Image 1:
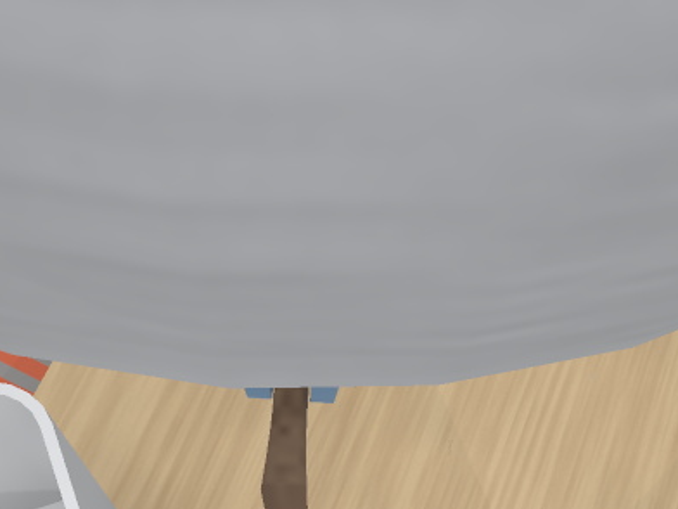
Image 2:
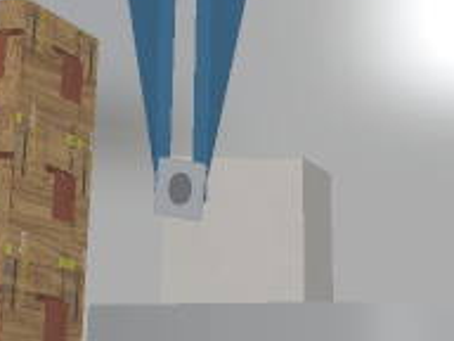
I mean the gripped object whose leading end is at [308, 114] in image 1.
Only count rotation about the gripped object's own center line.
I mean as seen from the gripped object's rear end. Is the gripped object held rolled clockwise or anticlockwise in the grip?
Anticlockwise
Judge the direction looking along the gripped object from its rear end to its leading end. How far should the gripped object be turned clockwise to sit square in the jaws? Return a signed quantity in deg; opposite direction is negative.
4
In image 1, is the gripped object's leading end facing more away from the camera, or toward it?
Away
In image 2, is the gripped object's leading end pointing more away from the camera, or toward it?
Toward
